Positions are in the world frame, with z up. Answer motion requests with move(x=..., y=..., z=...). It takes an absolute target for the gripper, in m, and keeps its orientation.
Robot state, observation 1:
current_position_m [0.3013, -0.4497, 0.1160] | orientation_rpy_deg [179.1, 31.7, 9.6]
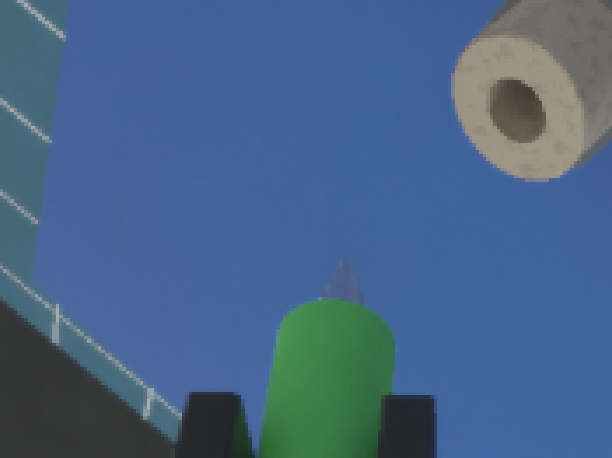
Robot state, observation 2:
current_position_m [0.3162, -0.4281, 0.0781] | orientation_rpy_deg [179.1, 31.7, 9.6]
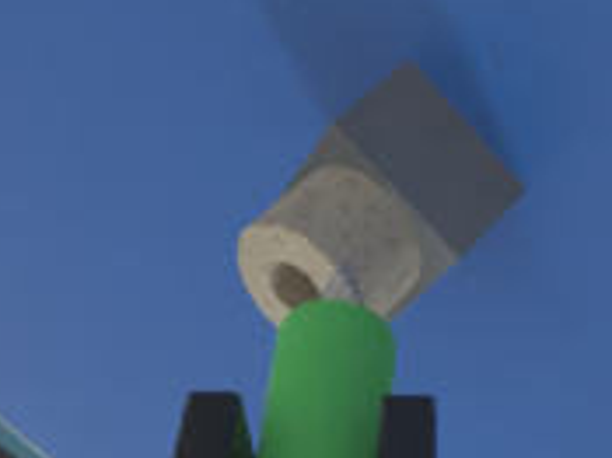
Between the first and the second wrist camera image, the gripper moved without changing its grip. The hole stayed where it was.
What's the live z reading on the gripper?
0.0781

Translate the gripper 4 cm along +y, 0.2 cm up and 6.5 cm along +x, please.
move(x=0.3812, y=-0.3881, z=0.0801)
